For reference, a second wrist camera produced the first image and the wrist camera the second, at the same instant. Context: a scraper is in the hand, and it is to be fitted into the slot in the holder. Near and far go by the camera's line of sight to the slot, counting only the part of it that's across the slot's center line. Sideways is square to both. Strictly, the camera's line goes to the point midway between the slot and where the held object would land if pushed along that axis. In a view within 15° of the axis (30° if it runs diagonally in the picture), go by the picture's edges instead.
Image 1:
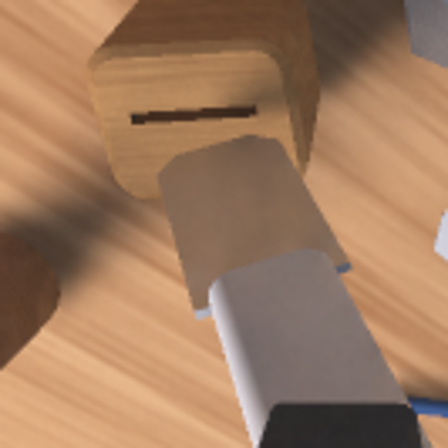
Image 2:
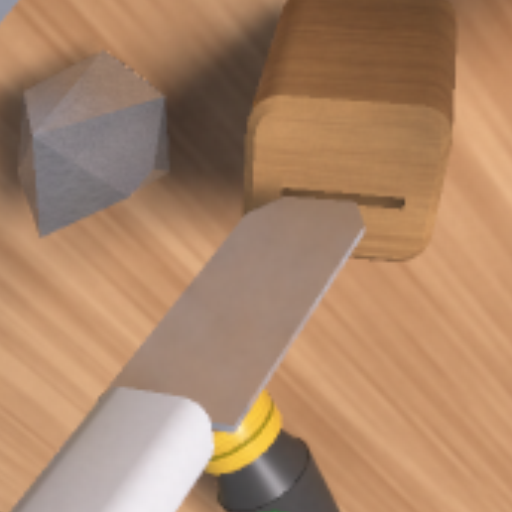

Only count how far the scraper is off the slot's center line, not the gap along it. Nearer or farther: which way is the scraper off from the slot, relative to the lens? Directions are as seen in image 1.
Farther
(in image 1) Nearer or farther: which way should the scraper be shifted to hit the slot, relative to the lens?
Nearer
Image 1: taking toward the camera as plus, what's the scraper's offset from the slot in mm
-1 mm
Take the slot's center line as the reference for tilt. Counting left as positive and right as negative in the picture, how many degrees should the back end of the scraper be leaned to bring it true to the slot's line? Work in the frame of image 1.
12.0°
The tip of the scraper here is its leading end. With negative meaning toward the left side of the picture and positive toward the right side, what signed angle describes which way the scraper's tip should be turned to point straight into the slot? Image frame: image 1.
+12.0°
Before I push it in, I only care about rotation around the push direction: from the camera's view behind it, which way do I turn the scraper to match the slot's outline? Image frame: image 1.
Clockwise
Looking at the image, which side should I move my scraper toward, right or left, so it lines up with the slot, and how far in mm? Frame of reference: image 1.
Left, 5 mm
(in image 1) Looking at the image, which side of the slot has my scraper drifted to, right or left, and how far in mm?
Right, 5 mm
